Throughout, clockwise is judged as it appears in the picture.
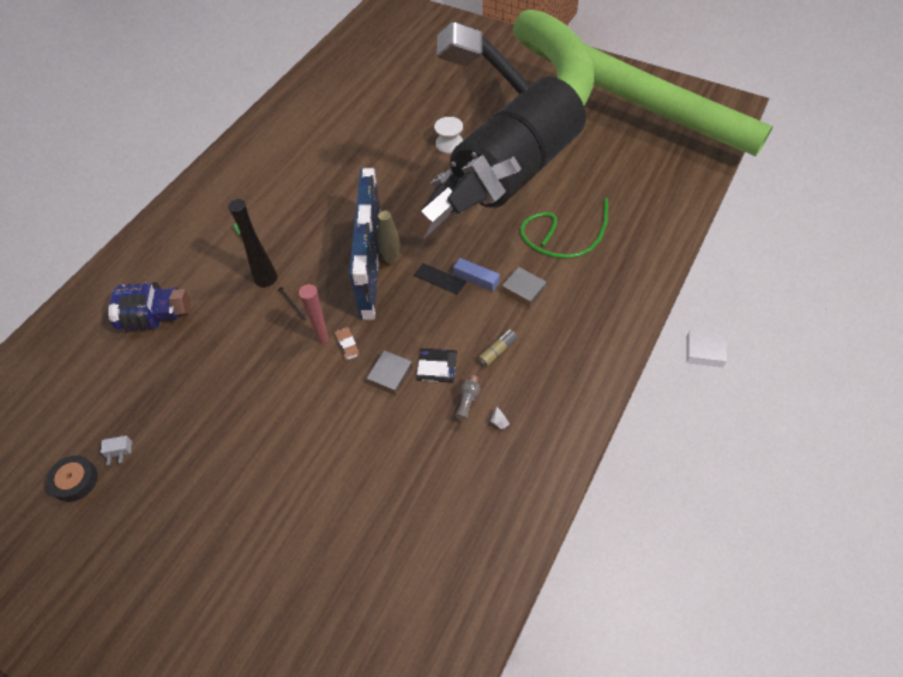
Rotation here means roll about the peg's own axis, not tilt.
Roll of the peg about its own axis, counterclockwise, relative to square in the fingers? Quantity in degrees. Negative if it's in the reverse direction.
23.6
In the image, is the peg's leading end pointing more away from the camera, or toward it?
toward
